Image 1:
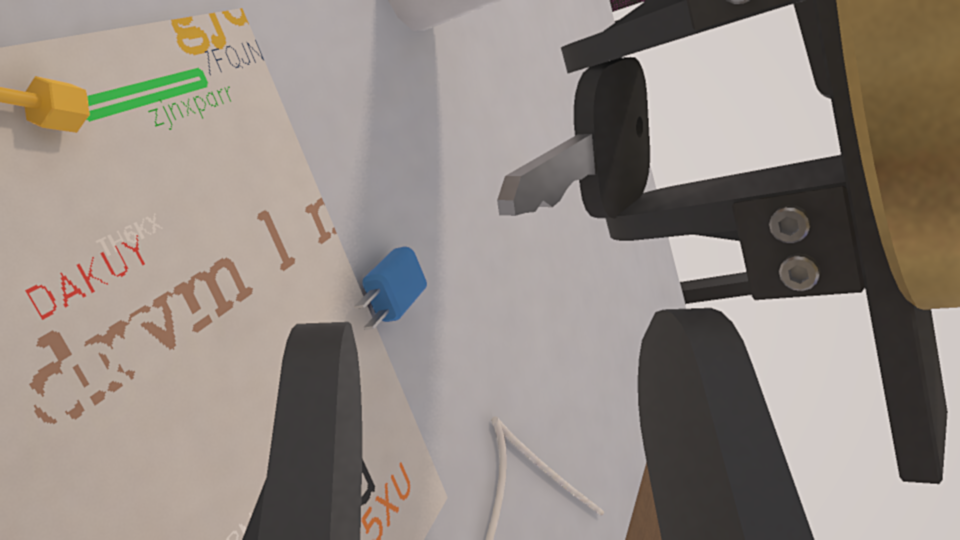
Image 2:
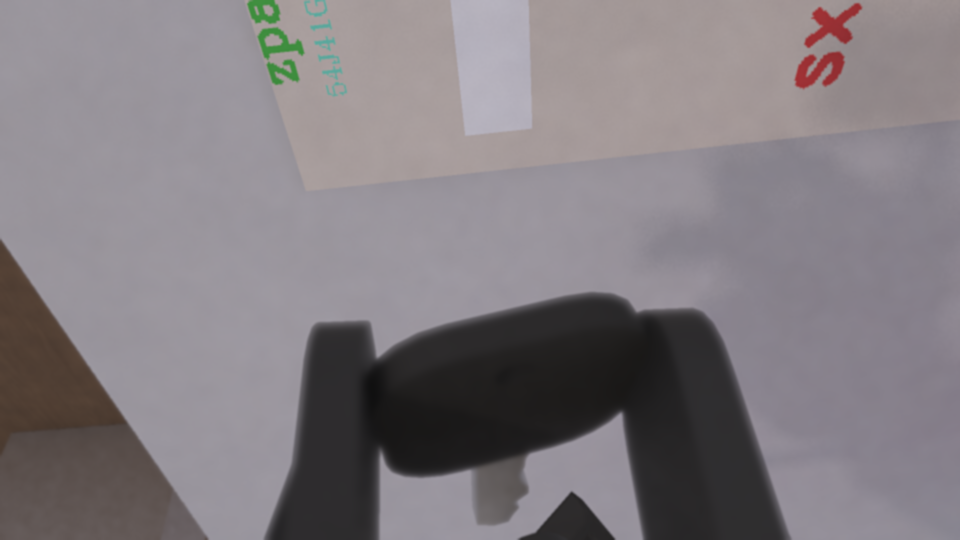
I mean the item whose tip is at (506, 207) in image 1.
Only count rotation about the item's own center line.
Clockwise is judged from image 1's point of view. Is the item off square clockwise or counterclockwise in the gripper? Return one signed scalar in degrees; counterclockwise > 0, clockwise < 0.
-11
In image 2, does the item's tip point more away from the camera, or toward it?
away
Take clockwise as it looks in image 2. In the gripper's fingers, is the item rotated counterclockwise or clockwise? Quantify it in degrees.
counterclockwise, 11°
